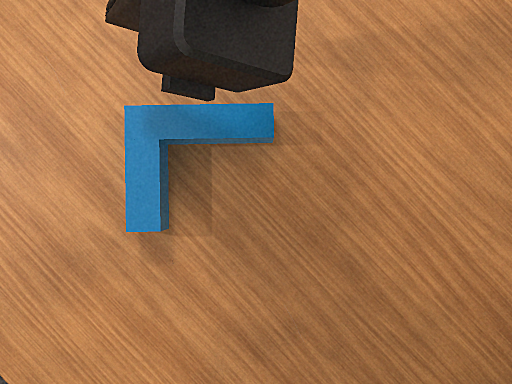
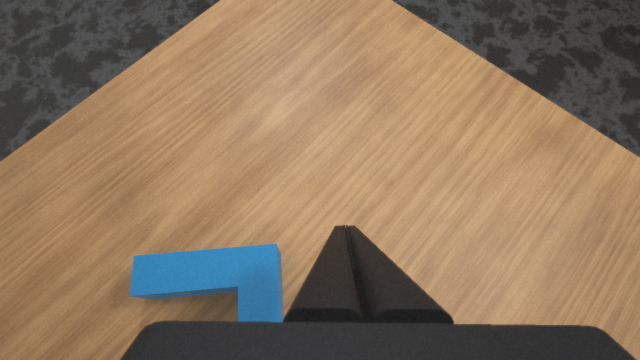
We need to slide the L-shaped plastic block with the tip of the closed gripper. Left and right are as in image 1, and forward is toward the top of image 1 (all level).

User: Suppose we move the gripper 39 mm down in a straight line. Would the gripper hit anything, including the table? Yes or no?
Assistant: No
